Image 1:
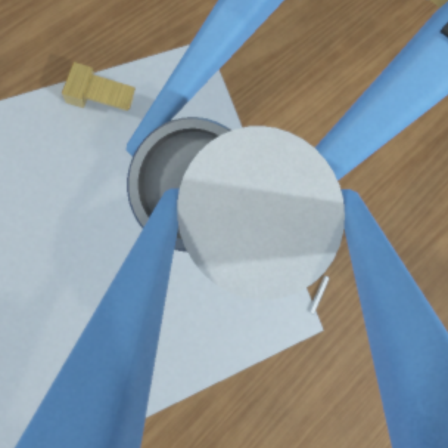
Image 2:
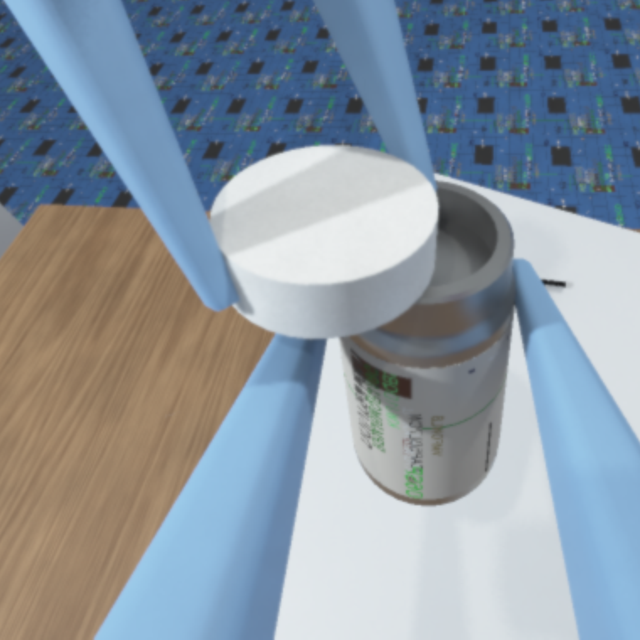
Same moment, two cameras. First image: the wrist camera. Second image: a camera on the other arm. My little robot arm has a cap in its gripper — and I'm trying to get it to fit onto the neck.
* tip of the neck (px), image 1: (191, 182)
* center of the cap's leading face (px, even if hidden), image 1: (259, 207)
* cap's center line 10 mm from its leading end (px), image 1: (259, 208)
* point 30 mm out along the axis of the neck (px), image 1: (181, 181)
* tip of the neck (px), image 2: (422, 230)
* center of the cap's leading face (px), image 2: (329, 253)
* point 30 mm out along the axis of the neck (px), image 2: (421, 124)
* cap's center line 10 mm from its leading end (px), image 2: (327, 218)
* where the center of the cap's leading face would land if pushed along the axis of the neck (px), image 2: (329, 258)
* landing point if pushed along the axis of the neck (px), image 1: (259, 207)
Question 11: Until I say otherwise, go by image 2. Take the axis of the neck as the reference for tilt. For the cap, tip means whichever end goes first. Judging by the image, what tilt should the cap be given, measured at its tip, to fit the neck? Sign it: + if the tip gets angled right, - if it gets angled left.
3°
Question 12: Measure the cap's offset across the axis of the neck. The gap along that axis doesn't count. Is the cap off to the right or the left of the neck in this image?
The left
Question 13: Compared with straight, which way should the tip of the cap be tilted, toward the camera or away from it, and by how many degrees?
Away from the camera, 2°
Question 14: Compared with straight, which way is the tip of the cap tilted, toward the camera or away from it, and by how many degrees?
Toward the camera, 2°
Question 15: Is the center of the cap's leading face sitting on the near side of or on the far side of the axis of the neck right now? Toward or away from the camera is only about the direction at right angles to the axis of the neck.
near side
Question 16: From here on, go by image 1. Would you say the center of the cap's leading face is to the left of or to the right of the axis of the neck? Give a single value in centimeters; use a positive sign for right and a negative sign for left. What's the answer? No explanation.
2.19
